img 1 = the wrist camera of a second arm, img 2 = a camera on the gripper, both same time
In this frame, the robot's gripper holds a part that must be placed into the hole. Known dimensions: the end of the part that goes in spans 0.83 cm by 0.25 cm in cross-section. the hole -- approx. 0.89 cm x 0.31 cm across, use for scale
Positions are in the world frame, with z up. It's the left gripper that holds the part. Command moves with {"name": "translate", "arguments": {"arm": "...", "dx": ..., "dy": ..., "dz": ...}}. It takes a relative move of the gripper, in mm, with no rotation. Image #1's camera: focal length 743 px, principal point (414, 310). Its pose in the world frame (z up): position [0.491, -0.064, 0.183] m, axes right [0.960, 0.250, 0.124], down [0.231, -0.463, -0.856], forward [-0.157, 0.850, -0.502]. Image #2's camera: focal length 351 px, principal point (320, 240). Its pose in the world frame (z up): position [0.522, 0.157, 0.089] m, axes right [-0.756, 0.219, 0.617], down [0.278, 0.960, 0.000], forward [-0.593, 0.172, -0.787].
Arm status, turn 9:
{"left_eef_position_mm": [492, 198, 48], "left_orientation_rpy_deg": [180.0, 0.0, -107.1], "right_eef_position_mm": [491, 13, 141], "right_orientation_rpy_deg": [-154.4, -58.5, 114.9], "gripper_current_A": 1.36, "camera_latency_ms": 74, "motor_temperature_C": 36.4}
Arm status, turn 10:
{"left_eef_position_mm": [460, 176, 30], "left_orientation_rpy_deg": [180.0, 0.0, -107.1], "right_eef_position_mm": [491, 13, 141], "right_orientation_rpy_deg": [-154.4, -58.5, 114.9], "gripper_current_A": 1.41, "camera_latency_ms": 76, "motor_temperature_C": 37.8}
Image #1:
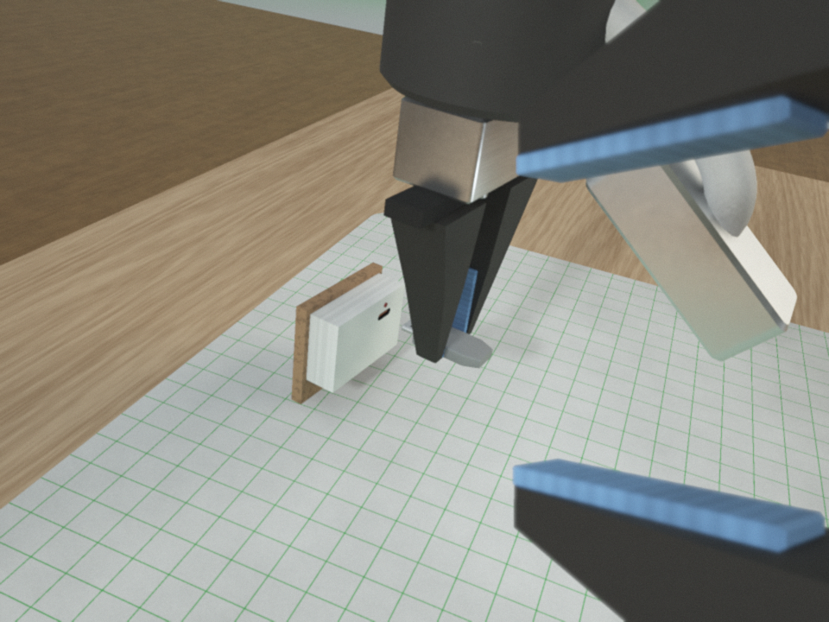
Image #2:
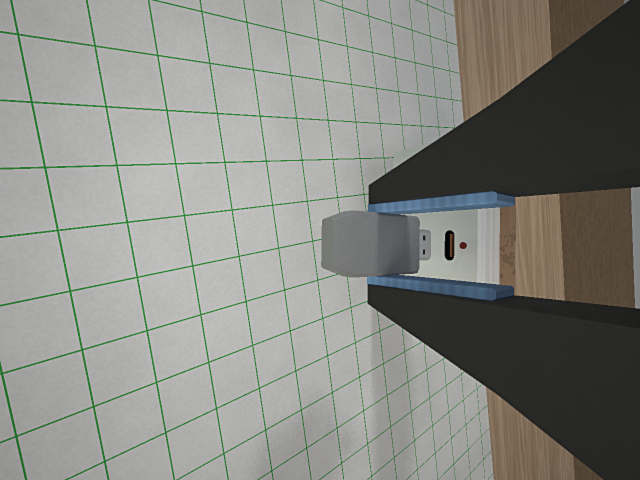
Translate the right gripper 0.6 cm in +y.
{"name": "translate", "arguments": {"arm": "right", "dx": 0, "dy": 6, "dz": 0}}

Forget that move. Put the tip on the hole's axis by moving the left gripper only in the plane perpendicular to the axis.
{"name": "translate", "arguments": {"arm": "left", "dx": 0, "dy": 0, "dz": 0}}
